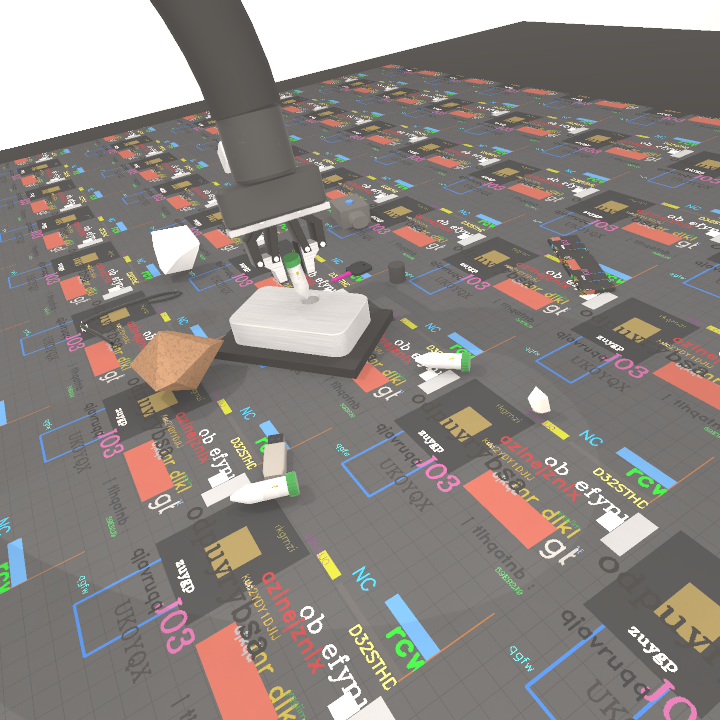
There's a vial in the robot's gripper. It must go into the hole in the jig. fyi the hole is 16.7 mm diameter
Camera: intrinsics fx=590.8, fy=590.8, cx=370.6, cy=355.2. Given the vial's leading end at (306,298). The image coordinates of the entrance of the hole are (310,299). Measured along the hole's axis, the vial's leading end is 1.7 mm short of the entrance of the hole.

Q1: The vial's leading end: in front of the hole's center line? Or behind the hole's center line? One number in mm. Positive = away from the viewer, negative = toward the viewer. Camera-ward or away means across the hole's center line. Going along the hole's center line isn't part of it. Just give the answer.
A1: 0
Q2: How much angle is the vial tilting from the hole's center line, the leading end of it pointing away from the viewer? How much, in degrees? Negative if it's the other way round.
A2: +3
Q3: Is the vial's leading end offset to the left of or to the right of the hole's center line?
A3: Left
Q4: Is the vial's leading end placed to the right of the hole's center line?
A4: No
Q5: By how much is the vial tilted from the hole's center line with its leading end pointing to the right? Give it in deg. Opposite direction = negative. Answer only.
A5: +8
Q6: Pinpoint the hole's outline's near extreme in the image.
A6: (311,303)
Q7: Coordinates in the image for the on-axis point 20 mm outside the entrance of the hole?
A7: (306,280)
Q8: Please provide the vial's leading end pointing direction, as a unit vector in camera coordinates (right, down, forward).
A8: [0.25, 0.74, 0.63]
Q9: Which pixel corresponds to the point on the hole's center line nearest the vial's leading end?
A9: (310,297)
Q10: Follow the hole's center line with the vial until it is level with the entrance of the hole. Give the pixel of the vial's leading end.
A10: (306,300)
